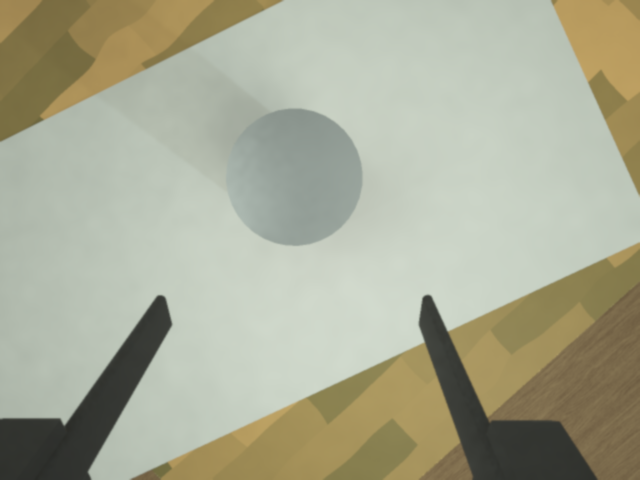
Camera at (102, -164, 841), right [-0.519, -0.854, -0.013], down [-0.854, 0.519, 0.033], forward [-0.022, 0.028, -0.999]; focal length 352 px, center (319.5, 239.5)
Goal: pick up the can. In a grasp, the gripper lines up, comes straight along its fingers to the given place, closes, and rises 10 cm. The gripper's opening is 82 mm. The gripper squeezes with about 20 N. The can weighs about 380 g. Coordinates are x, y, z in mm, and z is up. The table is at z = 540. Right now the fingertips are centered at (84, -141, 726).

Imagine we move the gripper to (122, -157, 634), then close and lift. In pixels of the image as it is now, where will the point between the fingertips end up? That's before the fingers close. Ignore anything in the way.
(297, 204)

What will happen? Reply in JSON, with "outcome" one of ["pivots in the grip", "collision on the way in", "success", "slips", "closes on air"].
{"outcome": "success"}
